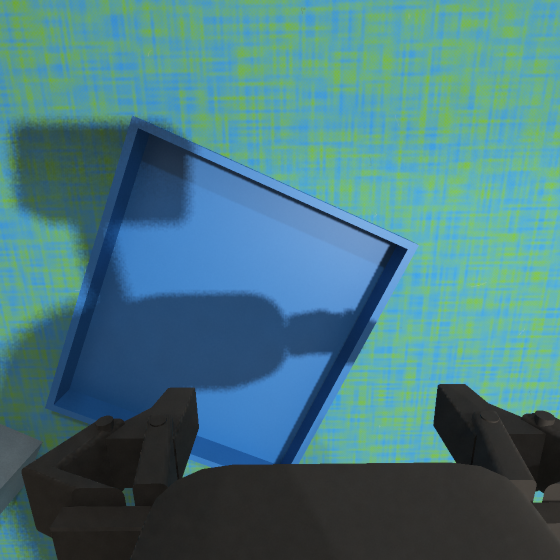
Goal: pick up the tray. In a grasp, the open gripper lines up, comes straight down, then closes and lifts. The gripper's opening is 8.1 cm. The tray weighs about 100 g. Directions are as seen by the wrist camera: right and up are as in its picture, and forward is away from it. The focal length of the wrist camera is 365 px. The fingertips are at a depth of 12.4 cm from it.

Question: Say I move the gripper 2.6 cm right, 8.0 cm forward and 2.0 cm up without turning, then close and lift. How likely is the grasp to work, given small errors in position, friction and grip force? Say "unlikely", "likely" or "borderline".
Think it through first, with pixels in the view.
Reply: Open fingertips: (276, 323) and (421, 321)
Their height above the table: 0.8 cm
Way in: clear.
The fingers overlap it by 1.1 cm from their tips.
Width at the pads: 1.1 cm
Once gripped, the pads press on it head-on.
Weight: about 100 g
Center of mass: (223, 322), 7.9 cm horizontally from the middle of where it's gripped
The pads can hold that.
Answer: likely

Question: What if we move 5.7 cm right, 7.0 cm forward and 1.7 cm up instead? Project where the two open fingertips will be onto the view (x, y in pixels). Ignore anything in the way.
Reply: (332, 331) and (485, 329)

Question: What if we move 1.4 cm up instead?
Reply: (197, 368) and (435, 364)

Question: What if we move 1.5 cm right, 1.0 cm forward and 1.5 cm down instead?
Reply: (244, 440) and (465, 438)

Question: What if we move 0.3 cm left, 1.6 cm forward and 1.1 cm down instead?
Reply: (197, 423) and (408, 420)
